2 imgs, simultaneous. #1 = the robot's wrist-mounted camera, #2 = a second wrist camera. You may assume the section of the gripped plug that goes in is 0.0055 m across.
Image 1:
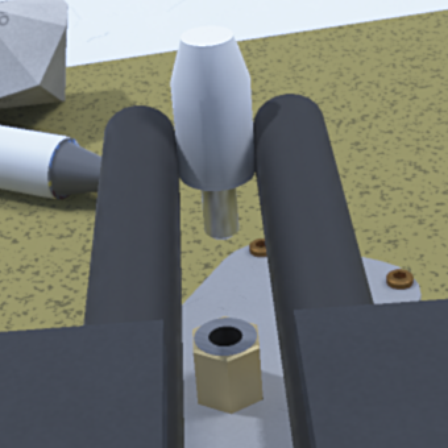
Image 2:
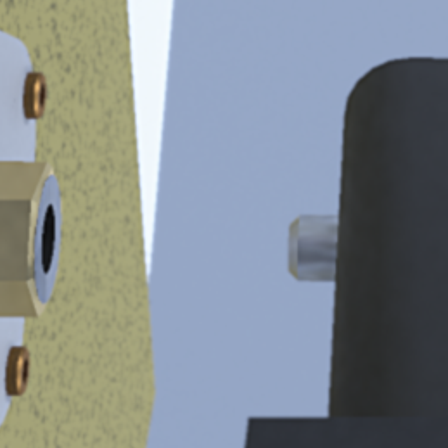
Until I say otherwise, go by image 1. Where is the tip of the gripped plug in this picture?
(222, 233)
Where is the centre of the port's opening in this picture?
(225, 336)
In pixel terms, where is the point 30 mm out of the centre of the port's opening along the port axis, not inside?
(212, 177)
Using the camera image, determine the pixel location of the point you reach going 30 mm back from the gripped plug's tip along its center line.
(208, 58)
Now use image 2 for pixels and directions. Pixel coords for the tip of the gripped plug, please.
(289, 247)
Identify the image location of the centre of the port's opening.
(47, 238)
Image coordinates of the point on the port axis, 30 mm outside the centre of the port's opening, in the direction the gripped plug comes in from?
(412, 242)
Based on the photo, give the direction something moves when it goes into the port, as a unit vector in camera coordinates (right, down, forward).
[-1.00, -0.03, -0.08]
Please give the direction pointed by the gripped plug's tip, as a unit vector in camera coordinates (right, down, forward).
[-1.00, -0.03, -0.08]
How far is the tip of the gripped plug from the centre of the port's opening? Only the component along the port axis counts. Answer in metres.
0.0197 m
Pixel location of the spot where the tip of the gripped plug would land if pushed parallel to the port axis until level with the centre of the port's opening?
(48, 245)
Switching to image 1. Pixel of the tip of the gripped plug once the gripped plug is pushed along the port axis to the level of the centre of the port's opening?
(229, 335)
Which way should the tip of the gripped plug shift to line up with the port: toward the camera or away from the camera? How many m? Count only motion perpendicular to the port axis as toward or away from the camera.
Toward, 0.0001 m
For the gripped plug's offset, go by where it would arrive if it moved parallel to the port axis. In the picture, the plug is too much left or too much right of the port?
Too much right
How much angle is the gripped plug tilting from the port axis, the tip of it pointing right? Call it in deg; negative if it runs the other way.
0
